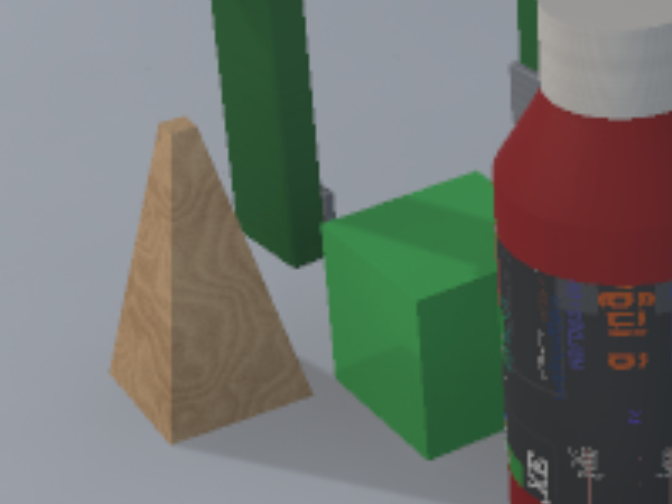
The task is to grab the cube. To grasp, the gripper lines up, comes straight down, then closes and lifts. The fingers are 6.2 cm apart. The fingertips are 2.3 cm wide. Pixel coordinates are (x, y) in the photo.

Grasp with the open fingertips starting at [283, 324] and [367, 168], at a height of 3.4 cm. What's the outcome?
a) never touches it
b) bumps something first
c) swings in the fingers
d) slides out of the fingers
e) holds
d
